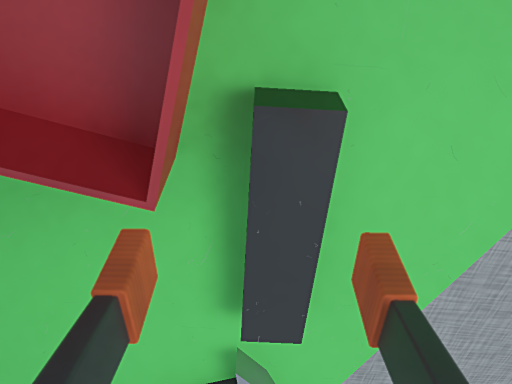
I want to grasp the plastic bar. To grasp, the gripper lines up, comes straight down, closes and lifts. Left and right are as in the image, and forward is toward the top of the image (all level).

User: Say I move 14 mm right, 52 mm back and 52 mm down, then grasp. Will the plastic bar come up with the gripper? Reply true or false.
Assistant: false
